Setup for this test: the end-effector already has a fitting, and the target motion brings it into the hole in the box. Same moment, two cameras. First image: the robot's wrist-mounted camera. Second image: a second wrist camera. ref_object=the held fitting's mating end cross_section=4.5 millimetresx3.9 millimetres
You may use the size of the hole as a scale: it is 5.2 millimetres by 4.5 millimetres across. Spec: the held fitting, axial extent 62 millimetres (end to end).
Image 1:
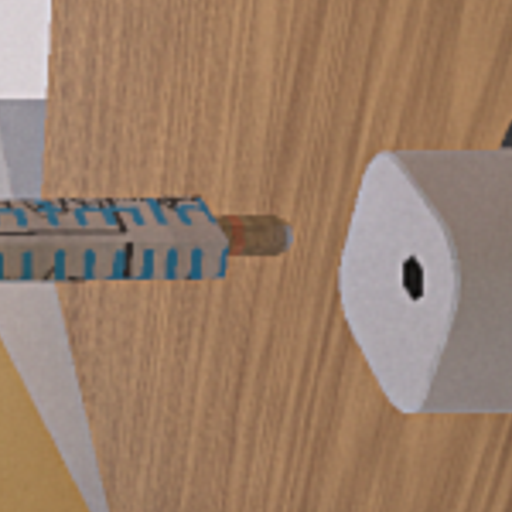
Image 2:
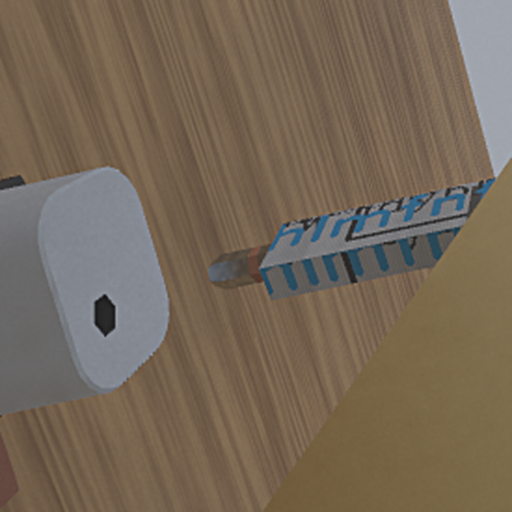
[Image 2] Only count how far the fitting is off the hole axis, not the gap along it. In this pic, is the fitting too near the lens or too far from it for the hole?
Too far
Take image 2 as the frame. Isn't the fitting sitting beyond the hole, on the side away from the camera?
Yes
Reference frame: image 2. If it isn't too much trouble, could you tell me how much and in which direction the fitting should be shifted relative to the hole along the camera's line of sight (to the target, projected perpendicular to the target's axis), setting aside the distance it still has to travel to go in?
7.3 mm toward the camera
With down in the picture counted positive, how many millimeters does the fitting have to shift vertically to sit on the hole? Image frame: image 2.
2.2 mm
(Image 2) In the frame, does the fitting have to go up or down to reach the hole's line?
It has to go down in the frame.
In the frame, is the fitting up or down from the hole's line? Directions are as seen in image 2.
It's up from the line in the frame.
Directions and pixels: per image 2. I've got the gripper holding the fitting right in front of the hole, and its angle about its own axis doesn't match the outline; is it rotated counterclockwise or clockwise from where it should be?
It's rotated 12° counterclockwise from where it should be.
